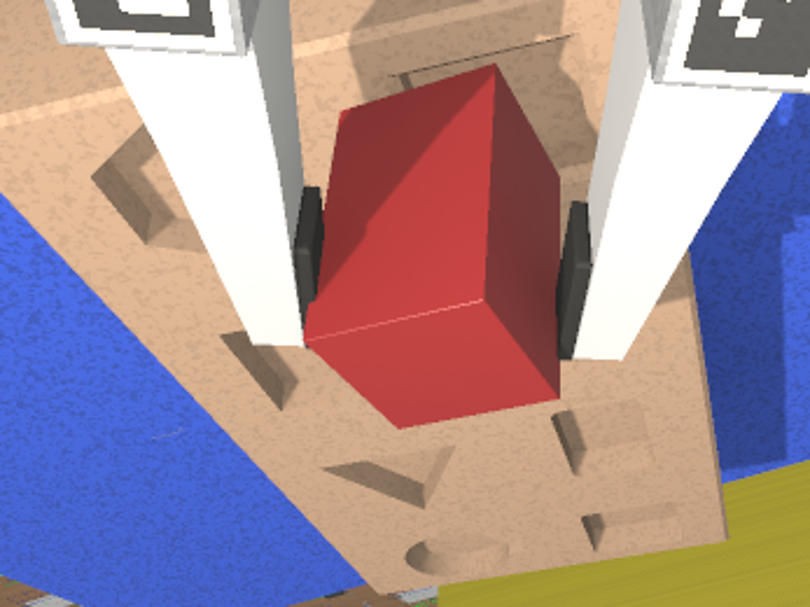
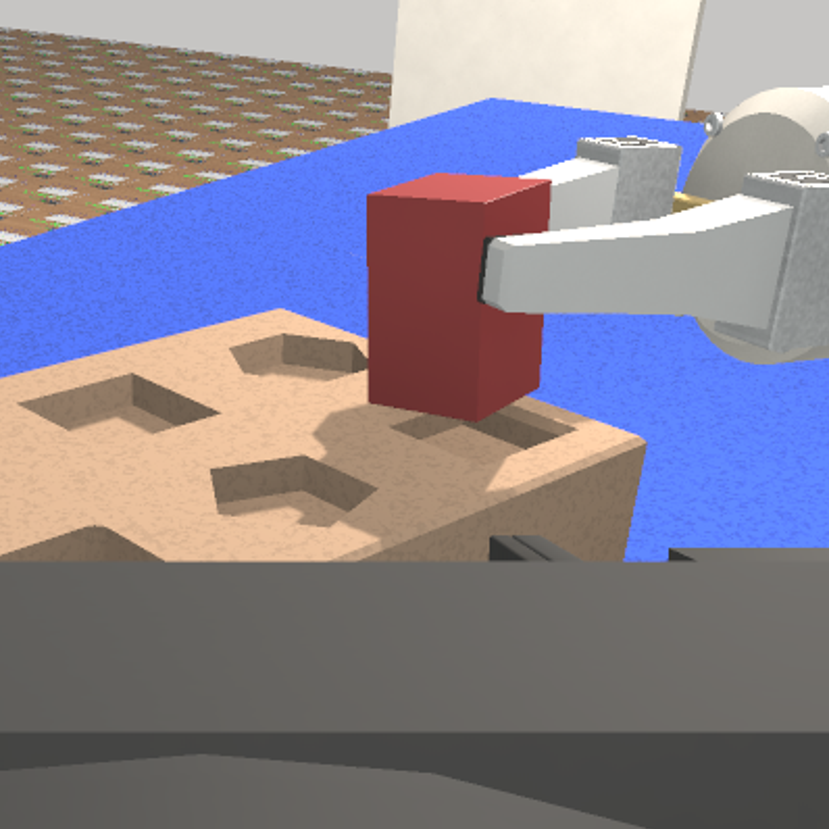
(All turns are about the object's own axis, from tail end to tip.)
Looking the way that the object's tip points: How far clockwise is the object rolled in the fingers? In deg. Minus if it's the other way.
-27.9

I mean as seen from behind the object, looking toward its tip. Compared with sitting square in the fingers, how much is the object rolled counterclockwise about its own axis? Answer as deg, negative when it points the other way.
27.9

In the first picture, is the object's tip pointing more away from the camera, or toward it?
Away

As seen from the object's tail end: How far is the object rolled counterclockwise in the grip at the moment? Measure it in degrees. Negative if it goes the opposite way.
27.9
